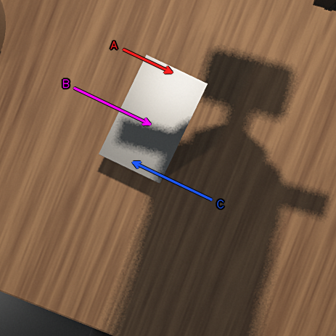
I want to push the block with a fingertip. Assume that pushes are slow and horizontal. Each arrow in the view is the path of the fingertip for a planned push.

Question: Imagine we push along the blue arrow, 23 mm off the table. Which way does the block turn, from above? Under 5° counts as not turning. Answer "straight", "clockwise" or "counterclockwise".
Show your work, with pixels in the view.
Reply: The push goes from (211, 199) to (133, 162).
In the view, it goes mostly left.
The center of mass is at (152, 122).
The push's line passes below the center of mass.
Pushing left, below the center of mass, turns it clockwise.
Answer: clockwise
